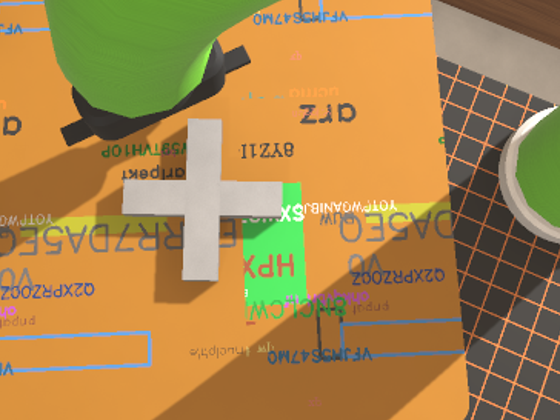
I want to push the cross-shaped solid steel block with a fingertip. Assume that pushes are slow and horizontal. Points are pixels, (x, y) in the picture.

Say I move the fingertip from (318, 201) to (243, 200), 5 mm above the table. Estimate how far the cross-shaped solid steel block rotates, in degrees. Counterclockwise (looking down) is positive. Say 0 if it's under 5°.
0
